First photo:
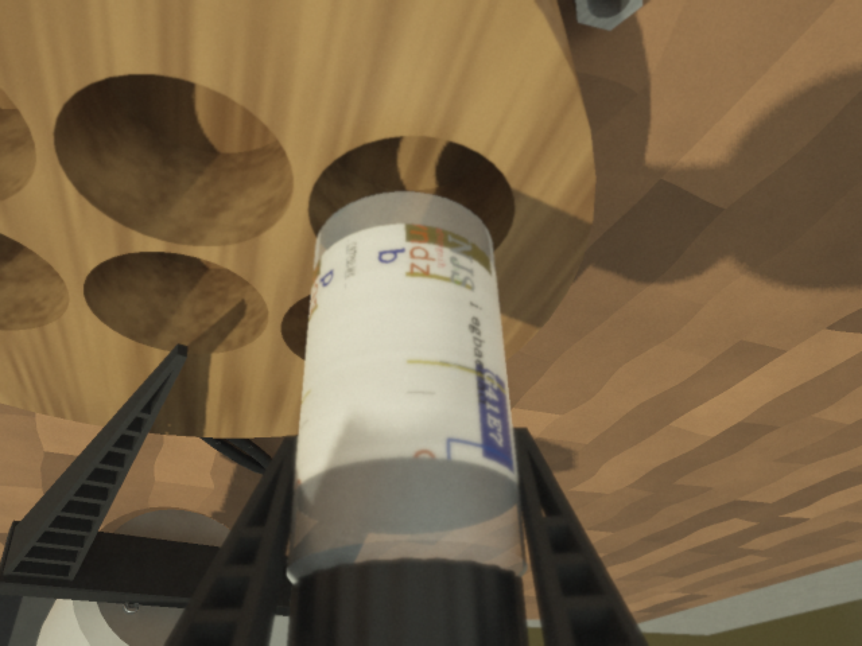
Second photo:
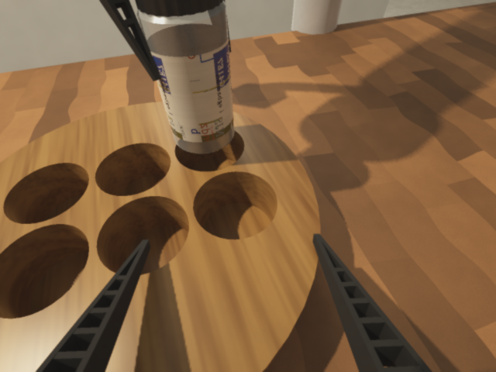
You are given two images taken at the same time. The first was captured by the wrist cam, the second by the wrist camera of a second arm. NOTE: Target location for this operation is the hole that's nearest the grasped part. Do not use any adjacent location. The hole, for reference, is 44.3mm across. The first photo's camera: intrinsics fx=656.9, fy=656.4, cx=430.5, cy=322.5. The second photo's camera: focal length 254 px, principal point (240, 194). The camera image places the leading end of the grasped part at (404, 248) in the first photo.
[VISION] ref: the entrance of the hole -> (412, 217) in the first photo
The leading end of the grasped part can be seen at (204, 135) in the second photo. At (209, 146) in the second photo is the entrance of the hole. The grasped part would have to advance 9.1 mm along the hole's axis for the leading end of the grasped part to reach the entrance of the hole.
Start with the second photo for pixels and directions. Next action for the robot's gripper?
It's lined up and straight, so guide it straight in.
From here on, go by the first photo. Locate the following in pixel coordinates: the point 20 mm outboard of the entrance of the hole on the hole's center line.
(413, 291)
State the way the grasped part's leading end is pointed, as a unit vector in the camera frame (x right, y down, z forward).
[-0.03, -0.83, 0.56]
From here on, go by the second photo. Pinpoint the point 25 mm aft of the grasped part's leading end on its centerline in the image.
(198, 97)
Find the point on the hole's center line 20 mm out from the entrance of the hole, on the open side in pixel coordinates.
(205, 119)
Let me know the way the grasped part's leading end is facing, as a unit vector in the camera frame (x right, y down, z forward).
[0.03, 0.62, 0.78]
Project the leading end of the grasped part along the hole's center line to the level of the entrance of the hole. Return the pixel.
(206, 147)
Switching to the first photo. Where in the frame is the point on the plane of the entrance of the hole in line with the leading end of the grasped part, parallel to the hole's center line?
(404, 215)
